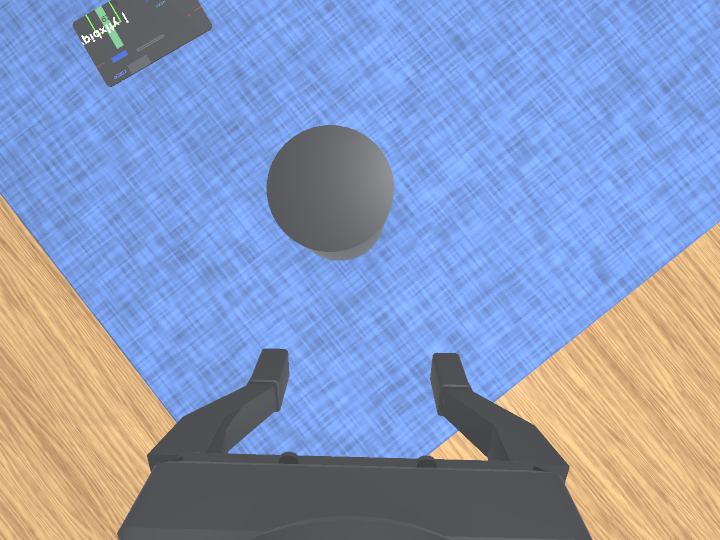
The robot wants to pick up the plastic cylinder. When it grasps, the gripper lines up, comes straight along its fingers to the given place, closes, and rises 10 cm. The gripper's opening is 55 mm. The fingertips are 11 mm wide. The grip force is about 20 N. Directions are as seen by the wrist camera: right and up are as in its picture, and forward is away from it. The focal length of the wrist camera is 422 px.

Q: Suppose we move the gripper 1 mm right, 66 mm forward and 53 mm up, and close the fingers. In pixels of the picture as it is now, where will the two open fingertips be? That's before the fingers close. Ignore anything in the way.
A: [311, 238] and [412, 240]

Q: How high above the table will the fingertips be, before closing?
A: 66 mm

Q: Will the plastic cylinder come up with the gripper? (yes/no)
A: no
